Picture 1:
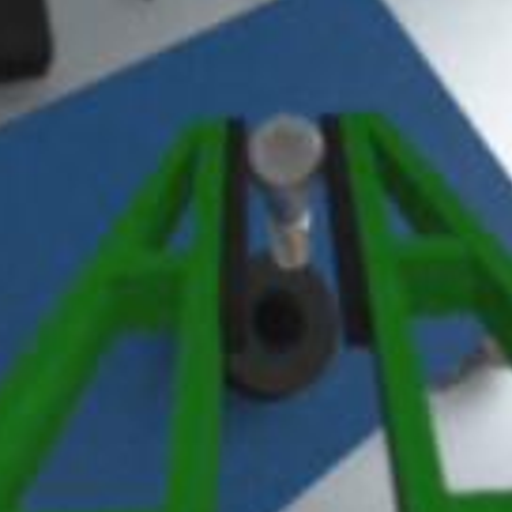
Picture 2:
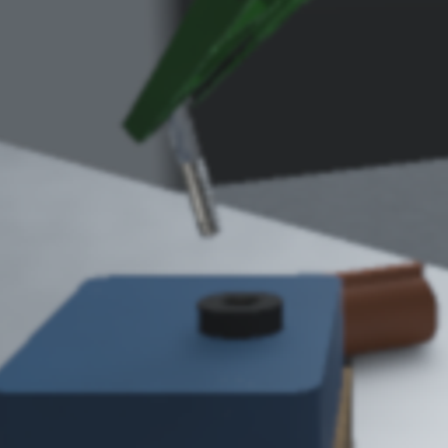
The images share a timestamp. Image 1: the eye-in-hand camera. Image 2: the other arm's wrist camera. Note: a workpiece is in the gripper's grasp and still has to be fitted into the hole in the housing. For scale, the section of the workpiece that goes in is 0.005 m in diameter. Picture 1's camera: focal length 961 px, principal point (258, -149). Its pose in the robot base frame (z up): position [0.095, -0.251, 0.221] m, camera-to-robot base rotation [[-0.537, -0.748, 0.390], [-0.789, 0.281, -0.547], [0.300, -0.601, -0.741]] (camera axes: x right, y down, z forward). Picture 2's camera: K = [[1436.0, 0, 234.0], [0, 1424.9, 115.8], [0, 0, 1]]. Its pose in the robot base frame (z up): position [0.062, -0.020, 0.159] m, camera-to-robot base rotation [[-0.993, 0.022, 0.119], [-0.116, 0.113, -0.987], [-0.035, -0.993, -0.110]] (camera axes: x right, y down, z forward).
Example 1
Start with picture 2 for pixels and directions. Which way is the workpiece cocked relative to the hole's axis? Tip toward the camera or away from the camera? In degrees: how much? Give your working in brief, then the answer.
If it were straight, the workpiece would be seen about 79° from end-on
It's seen about 64° from end-on
Its rear end leans 79 - 64 = 15° toward the camera, so its tip points away from the camera
So: away, 15°
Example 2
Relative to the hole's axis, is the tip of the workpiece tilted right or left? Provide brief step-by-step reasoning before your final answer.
Tip at (211, 232)
20 mm back along its center line: (185, 146)
If it were straight, that would be at (207, 136)
The difference has a component of 21.8 px left
At about 4.97 px/mm, that's 21.8 / 4.97 = 4.4 mm
Its rear end leans asin(4.4 / 20) = 13° that way, so its tip points right
So: right
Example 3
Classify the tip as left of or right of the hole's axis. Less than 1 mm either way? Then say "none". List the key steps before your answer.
Tip at (211, 232), hole at (240, 300)
Gap along the axis ≈ 14.4 mm
Pushed straight in, it lands at (213, 300)
Its miss has a component of 26.5 px left
Scale that way ≈ 4.87 px/mm
Offset = 26.5 / 4.87 = 5.4 mm
So: left
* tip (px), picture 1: (290, 249)
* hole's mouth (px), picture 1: (276, 319)
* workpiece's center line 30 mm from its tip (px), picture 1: (285, 161)
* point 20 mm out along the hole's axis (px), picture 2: (236, 205)
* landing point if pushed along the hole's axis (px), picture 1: (256, 280)
